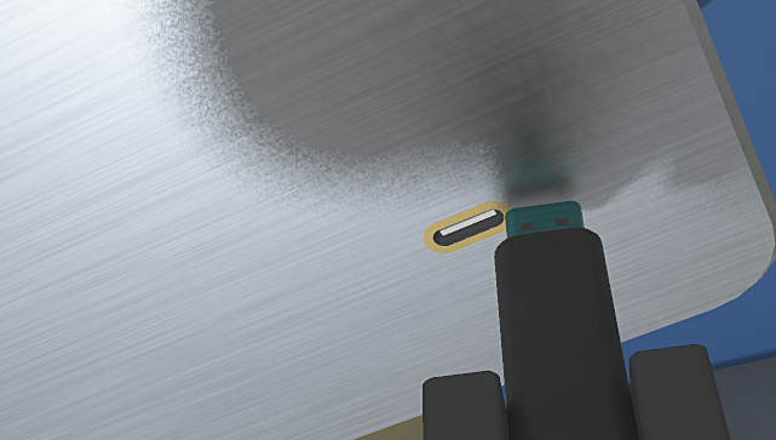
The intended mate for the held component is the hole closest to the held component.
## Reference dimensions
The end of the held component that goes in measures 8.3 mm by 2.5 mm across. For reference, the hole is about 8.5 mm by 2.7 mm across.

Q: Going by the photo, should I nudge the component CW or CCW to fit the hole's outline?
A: Nudge it 18° CCW.
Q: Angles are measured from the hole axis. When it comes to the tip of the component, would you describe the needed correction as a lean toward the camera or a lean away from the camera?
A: Away
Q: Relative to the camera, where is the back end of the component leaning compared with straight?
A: Away from the camera
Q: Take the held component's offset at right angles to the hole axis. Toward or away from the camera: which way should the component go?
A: Away from the camera
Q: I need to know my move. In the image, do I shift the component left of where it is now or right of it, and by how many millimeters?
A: Left of it, 8.3 mm
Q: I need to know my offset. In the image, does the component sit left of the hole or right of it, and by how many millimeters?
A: Right of it, 8.3 mm
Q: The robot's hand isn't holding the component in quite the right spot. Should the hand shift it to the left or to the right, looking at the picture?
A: It should shift it to the left.
